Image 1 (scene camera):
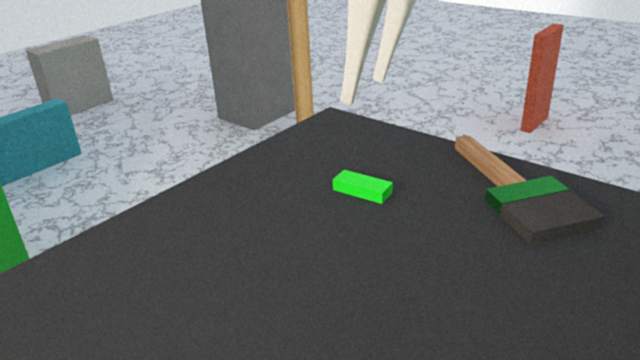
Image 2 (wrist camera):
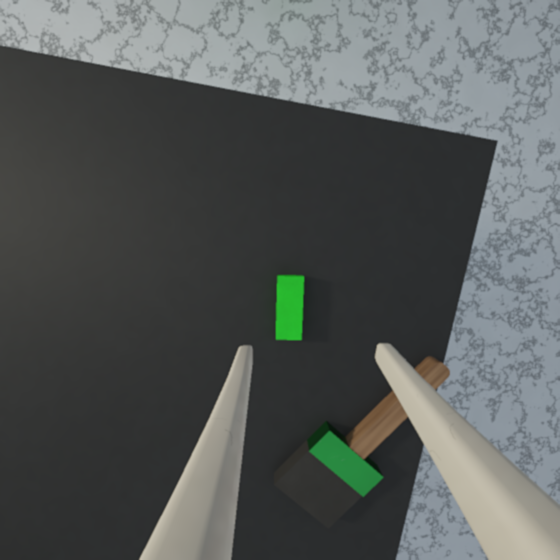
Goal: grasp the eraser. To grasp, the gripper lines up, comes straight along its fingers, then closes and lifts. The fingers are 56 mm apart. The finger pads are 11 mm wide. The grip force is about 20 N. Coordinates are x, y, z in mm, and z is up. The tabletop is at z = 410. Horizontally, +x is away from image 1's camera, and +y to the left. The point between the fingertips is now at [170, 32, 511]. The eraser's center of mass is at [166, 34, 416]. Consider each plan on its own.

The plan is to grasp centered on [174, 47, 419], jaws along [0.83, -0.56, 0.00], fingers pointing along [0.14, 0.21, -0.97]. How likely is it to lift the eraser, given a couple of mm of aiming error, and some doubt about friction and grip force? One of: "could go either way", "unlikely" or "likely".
likely

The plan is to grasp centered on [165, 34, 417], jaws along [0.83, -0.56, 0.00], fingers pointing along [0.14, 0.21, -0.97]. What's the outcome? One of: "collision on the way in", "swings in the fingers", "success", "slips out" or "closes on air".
success

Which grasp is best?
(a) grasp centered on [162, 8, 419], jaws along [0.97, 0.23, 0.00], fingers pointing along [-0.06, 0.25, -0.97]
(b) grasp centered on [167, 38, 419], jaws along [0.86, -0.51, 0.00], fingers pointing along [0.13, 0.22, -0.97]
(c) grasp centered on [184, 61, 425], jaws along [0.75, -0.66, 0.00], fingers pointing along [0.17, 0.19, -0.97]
(b)
